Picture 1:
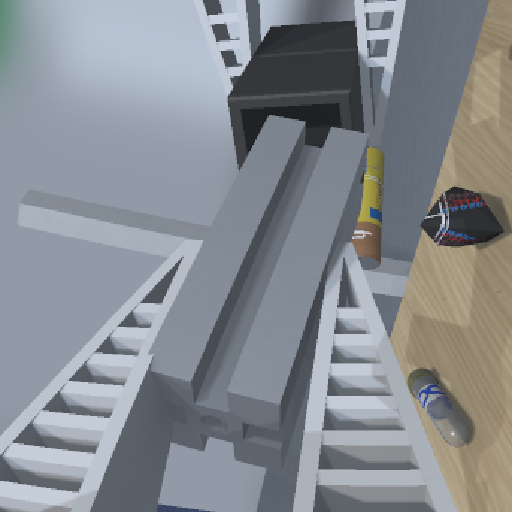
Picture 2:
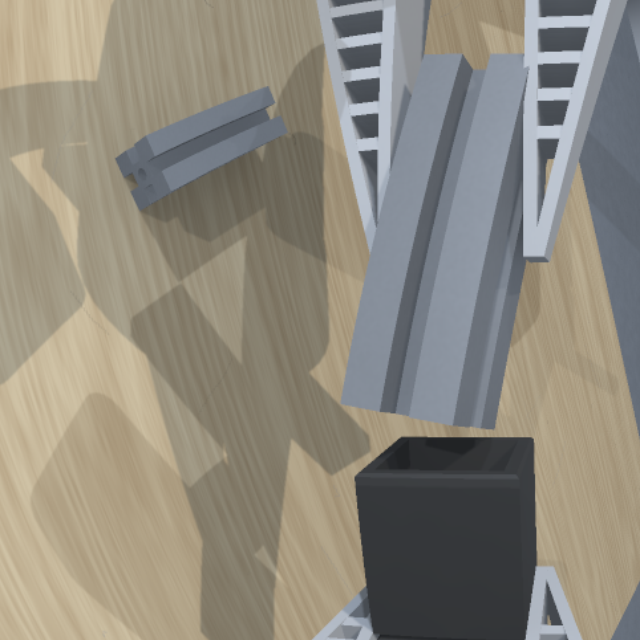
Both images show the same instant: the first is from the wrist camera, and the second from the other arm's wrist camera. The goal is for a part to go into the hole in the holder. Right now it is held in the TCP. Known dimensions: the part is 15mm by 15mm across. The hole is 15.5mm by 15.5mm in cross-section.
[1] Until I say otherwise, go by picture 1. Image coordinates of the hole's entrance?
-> (295, 152)

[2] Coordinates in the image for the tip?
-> (316, 164)

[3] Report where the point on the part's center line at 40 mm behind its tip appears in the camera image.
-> (232, 377)

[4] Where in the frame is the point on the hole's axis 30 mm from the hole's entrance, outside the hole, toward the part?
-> (264, 253)

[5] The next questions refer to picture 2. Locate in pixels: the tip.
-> (420, 417)

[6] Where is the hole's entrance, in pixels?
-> (451, 453)

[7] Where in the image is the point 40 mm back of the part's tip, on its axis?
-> (483, 123)

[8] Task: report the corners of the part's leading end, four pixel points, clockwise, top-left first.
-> (340, 404), (395, 411), (494, 429), (452, 425)

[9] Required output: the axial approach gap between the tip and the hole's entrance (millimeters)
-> 4.6 mm

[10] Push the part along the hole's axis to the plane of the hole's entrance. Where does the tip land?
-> (422, 453)

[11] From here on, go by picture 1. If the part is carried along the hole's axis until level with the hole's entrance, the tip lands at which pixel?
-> (319, 151)

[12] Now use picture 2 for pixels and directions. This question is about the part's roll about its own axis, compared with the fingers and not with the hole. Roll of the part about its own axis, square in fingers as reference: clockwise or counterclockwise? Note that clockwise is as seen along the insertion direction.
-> clockwise

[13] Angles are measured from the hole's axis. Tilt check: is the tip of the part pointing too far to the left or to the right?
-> left

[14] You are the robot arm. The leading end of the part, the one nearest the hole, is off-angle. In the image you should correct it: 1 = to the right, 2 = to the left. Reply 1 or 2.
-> 1

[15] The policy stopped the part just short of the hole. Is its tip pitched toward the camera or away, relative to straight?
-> Its tip is pitched toward the camera.

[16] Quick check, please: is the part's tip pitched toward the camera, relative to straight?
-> Yes

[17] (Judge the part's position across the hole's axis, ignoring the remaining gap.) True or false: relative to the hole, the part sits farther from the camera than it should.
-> True

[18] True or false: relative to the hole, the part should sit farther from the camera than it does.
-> False

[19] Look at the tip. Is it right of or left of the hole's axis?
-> left

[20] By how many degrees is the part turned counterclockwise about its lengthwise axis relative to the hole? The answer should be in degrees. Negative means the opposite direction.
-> -11.2

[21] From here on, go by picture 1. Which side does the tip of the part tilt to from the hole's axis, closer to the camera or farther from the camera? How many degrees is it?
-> closer, 15.1°

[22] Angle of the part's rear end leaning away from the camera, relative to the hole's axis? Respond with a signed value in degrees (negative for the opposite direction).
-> 15.1
